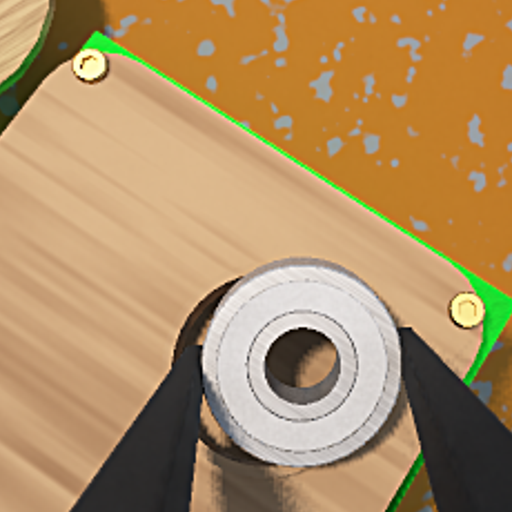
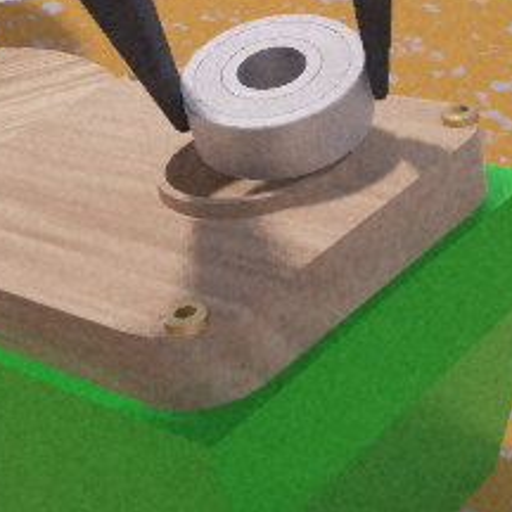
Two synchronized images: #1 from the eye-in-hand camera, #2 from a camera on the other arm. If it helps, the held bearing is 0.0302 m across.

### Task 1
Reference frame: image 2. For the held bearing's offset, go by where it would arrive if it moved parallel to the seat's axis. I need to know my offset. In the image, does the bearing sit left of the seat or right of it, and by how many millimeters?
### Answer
Right of it, 5.8 mm
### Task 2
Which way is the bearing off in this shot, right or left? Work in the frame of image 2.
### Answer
It's off to the right.
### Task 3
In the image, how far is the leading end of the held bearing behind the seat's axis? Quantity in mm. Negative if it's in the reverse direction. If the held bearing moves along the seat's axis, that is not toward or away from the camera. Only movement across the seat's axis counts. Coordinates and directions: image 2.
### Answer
1.0
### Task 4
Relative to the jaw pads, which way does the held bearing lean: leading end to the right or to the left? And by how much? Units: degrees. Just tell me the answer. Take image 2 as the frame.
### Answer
0.7° left
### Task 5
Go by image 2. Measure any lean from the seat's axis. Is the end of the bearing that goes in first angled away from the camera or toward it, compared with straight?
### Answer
away
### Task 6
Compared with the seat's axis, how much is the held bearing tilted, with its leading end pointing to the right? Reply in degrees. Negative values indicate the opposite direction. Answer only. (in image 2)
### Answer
1.3
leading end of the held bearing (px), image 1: (300, 351)
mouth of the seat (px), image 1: (266, 367)
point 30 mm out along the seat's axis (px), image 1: (258, 360)
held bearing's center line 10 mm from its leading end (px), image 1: (302, 365)
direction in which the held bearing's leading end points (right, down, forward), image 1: [-0.08, 0.02, 1.00]
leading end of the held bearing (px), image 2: (283, 119)
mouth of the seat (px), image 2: (254, 153)
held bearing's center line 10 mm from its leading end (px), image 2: (272, 70)
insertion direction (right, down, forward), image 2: [0.21, 0.85, 0.48]
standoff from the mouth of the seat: 4.4 mm
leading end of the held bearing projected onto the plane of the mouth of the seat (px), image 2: (288, 143)
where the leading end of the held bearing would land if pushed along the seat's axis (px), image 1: (300, 353)
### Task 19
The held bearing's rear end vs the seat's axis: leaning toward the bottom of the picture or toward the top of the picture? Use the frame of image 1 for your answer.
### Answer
down
